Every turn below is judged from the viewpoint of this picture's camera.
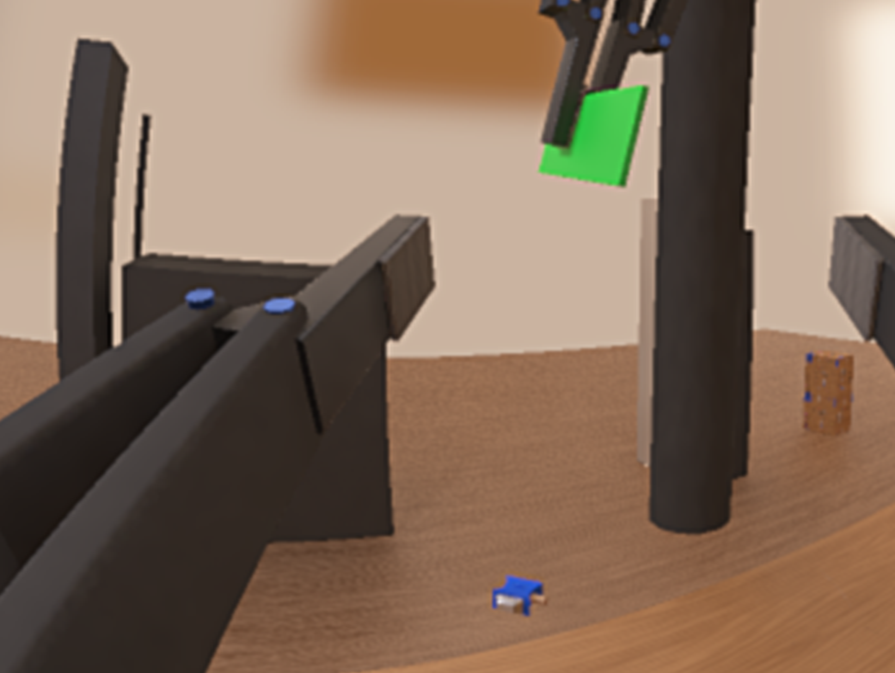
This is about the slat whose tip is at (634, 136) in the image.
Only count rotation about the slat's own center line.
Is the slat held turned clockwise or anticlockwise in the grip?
Anticlockwise
